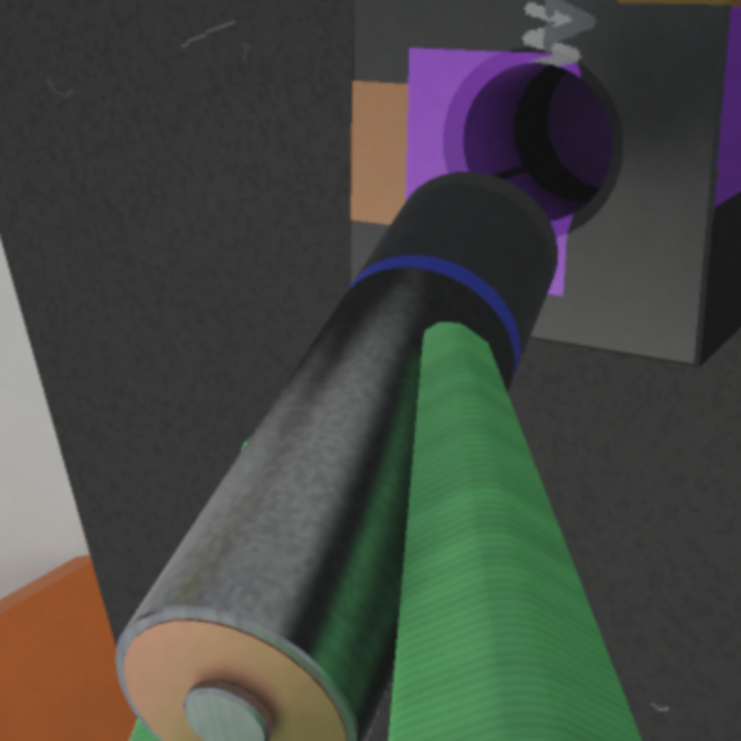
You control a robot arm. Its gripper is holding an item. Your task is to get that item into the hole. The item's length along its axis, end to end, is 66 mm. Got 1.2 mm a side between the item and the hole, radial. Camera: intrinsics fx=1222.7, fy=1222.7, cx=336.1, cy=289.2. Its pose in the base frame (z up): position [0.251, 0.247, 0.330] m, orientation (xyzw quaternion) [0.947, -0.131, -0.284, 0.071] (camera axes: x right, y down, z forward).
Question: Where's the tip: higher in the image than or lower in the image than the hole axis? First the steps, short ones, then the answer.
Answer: Tip at (476, 245), hole at (529, 145)
Gap along the axis ≈ 26.6 mm
Pushed straight in, it lands at (564, 207)
Its miss has a component of 70.6 px down in the image
Scale that way ≈ 7.82 px/mm
Offset = 70.6 / 7.82 = 9.0 mm
So: lower
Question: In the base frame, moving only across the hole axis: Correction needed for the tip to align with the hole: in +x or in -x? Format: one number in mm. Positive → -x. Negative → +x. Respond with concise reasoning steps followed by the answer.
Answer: Move down in the image ≈ -9.0 mm, along [0.06, -1.00, 0.00]
Move away from the camera ≈ 1.7 mm, along [-1.00, -0.06, 0.00]
x: -9.0 × 0.06 + 1.7 × -1.0 = -2.2 mm
So: 2.2
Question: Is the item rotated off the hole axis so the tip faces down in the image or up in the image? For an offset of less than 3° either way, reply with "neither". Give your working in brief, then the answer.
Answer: Tip at (476, 245)
50 mm back along its center line: (311, 558)
If it were straight, that would be at (196, 363)
The difference has a component of 225.2 px down in the image
At about 13.0 px/mm, that's 225.2 / 13.0 = 17.3 mm
Its tail end leans asin(17.3 / 50) = 20° that way, so its tip points up in the image
So: up
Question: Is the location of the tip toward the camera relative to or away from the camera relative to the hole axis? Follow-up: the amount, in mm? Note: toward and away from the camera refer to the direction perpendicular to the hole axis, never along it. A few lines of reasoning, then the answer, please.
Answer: Tip at (476, 245), hole at (529, 145)
Gap along the axis ≈ 26.6 mm
Pushed straight in, it lands at (564, 207)
Its miss has a component of 12.6 px toward the camera
Scale that way ≈ 7.32 px/mm
Offset = 12.6 / 7.32 = 1.7 mm
So: 1.7 mm toward
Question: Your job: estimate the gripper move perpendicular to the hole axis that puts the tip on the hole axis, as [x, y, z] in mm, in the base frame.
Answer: [-2.2, 8.9, 0.0]
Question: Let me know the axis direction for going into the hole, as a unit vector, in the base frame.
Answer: [0.00, 0.00, -1.00]
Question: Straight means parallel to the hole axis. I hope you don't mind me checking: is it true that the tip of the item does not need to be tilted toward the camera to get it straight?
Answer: No
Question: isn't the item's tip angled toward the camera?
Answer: no
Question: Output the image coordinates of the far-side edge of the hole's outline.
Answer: (461, 170)
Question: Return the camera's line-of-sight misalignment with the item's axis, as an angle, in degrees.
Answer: 33
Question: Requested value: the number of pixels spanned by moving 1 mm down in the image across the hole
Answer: 7.8
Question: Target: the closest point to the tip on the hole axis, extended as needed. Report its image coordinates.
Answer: (436, 172)
